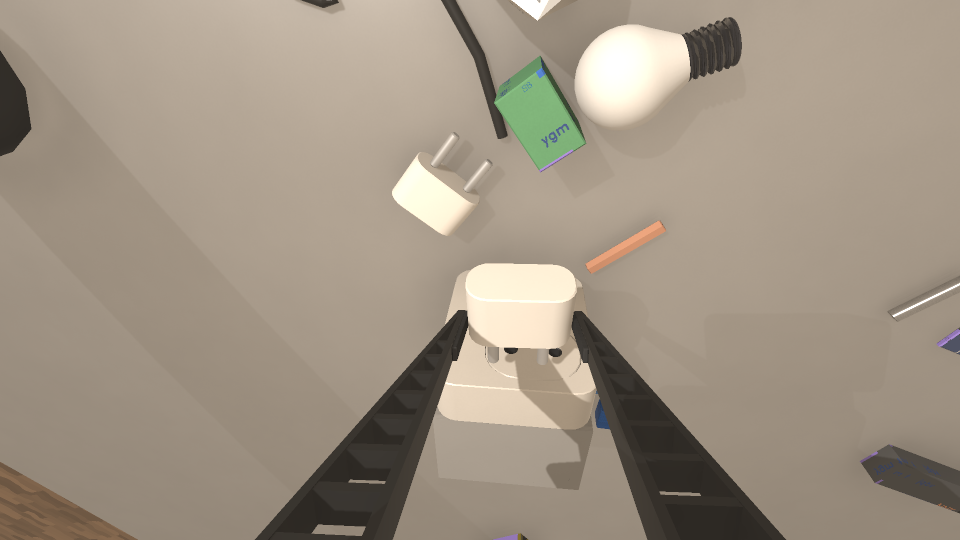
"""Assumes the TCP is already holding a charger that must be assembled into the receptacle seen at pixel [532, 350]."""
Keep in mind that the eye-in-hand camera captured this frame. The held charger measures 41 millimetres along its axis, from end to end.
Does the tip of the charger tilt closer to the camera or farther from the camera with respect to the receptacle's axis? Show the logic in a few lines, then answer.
If it were straight, the charger would be seen about 44° from end-on
It's seen about 38° from end-on
Its back end leans 44 - 38 = 6° closer to the camera, so its tip points farther from the camera
So: Farther

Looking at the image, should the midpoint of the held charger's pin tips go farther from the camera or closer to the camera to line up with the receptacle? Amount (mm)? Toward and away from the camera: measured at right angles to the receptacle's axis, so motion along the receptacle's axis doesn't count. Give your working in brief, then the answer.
Tip at [517, 360], receptacle at [532, 350]
Gap along the axis ≈ 9.4 mm
Pushed straight in, it lands at [516, 377]
Its miss has a component of 28.3 px closer to the camera
Scale that way ≈ 1.76 px/mm
Offset = 28.3 / 1.76 = 16.1 mm
So: Farther, 16.1 mm

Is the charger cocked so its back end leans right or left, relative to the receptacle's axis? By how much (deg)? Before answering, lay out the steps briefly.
Tip at [517, 360]
30 mm back along its center line: [519, 305]
If it were straight, that would be at [522, 299]
The difference has a component of 1.6 px left
At about 2.89 px/mm, that's 1.6 / 2.89 = 0.6 mm
Its back end leans asin(0.6 / 30) = 1° that way, so its tip points right
So: Left, 1 deg

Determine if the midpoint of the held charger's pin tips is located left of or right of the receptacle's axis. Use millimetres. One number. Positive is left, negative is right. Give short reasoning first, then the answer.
Tip at [517, 360], receptacle at [532, 350]
Gap along the axis ≈ 9.4 mm
Pushed straight in, it lands at [516, 377]
Its miss has a component of 13.9 px left
Scale that way ≈ 2.41 px/mm
Offset = 13.9 / 2.41 = 5.8 mm
So: 5.8

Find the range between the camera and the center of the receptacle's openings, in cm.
18.5 cm

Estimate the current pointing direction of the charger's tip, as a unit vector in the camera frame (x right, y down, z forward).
[0.02, 0.76, 0.65]

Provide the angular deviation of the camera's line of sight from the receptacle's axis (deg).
46 deg

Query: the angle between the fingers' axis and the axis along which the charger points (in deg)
64 deg
